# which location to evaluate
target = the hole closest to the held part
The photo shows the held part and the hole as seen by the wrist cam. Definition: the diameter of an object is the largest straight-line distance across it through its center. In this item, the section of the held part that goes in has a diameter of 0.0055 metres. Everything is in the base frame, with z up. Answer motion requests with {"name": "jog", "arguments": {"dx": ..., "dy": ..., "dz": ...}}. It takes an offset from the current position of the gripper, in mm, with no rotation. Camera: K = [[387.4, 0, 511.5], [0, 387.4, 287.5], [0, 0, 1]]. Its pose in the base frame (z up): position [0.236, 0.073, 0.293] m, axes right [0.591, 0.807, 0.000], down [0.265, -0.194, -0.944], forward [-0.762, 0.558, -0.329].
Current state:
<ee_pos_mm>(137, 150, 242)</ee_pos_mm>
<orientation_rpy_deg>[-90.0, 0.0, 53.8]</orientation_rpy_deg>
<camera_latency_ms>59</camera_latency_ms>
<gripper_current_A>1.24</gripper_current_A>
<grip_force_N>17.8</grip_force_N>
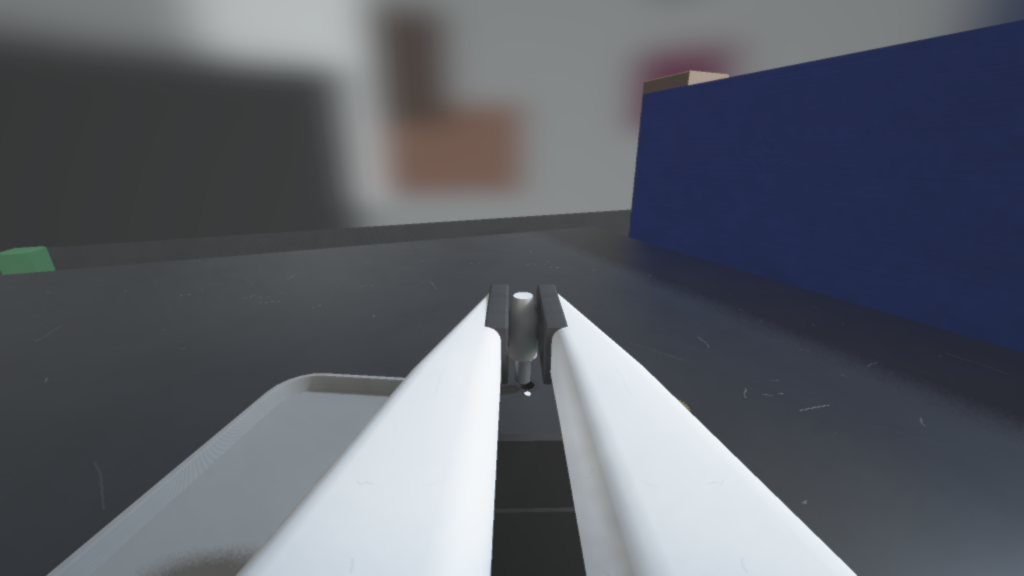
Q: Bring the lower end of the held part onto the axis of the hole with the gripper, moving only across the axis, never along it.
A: {"name": "jog", "arguments": {"dx": 0, "dy": 2, "dz": 0}}
